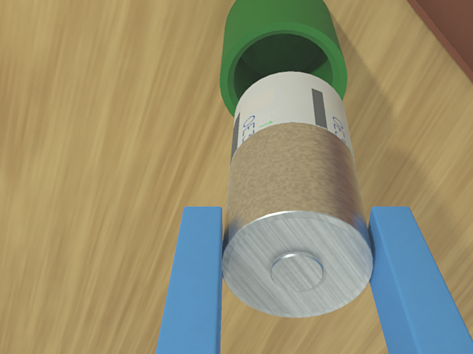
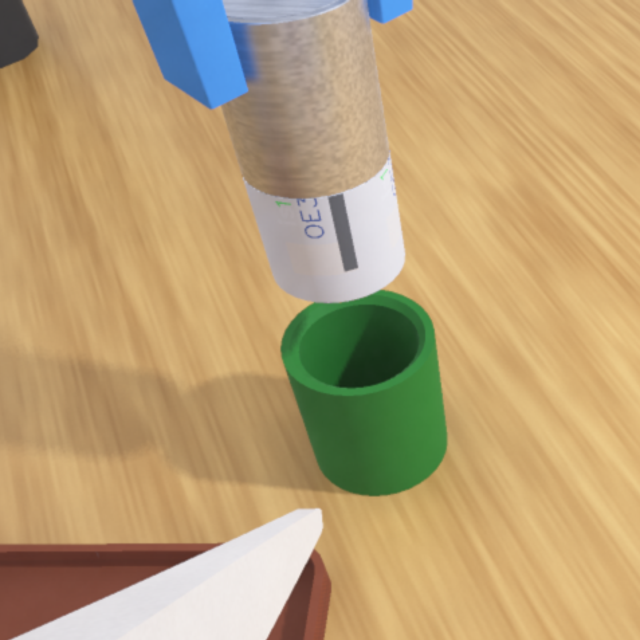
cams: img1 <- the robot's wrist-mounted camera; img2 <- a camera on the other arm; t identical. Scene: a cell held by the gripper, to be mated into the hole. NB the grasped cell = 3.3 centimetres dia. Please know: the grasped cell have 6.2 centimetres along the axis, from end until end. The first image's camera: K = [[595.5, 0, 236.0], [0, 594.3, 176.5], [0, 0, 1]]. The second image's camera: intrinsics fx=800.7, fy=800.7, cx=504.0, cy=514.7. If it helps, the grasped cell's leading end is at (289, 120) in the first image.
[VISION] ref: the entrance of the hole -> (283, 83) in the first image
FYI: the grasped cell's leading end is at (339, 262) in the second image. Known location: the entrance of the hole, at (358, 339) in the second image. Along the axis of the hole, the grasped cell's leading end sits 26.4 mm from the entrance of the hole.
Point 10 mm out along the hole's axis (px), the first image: (284, 97)
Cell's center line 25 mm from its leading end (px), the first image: (291, 170)
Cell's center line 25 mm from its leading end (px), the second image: (317, 166)
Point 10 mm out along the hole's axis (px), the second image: (351, 311)
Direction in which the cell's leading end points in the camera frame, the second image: [0.03, 0.61, 0.79]
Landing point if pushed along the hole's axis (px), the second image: (357, 341)
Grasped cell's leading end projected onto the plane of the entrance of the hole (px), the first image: (285, 81)
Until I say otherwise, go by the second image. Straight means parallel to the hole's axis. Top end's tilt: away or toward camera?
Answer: away
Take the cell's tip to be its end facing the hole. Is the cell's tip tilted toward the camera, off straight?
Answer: Yes.
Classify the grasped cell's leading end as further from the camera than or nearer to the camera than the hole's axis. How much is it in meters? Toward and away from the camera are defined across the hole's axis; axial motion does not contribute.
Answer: Nearer, 0.0010 m
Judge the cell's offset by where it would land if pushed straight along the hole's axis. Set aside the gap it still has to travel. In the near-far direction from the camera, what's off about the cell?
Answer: It's too near the camera.
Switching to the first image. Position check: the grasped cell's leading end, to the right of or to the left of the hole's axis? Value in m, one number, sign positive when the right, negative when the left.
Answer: 0.0008
